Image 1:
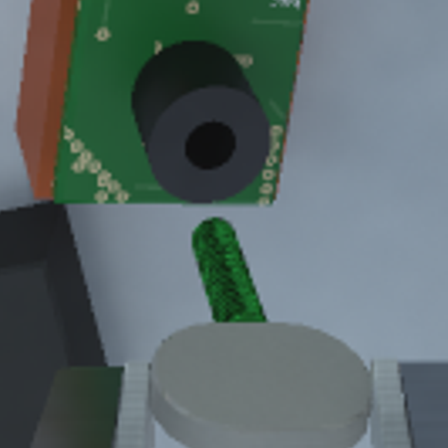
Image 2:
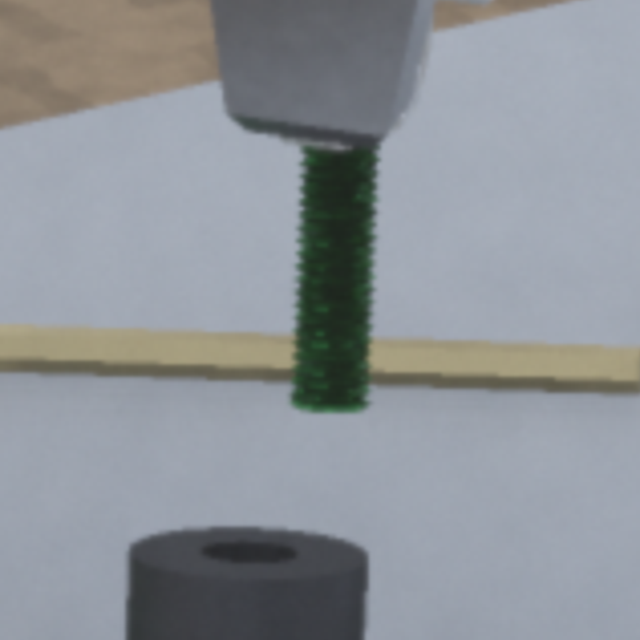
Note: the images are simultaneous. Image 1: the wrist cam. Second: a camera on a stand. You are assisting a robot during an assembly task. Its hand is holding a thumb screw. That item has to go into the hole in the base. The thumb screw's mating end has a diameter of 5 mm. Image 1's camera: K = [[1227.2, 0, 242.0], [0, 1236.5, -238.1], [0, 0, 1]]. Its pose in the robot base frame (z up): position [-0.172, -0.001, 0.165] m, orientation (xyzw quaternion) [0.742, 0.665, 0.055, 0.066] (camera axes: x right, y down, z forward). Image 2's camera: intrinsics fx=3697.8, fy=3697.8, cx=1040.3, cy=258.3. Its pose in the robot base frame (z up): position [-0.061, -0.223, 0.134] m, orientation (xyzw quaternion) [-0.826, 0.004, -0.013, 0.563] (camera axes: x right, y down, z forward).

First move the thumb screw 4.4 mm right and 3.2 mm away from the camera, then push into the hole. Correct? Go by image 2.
No. That move goes the wrong way. Shift the thumb screw 4.4 mm left and 3.2 mm away from the camera. Then push it straight in.
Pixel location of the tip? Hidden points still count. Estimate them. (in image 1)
(212, 236)
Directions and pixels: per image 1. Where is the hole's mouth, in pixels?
(210, 145)
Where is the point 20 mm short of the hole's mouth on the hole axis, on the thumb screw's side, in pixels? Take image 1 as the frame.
(252, 244)
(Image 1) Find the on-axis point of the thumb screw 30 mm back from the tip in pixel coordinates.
(278, 436)
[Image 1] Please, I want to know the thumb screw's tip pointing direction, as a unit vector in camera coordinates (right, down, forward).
[-0.21, -0.20, 0.96]
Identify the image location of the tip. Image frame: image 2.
(329, 406)
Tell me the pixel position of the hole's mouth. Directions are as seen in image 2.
(249, 552)
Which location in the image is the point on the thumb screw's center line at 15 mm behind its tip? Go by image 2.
(339, 165)
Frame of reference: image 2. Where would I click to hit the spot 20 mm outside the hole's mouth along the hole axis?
(264, 236)
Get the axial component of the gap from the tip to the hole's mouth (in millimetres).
10.1 mm
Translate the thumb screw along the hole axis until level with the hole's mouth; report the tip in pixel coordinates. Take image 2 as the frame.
(321, 566)
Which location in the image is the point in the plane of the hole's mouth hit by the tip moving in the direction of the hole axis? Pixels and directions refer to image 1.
(194, 187)
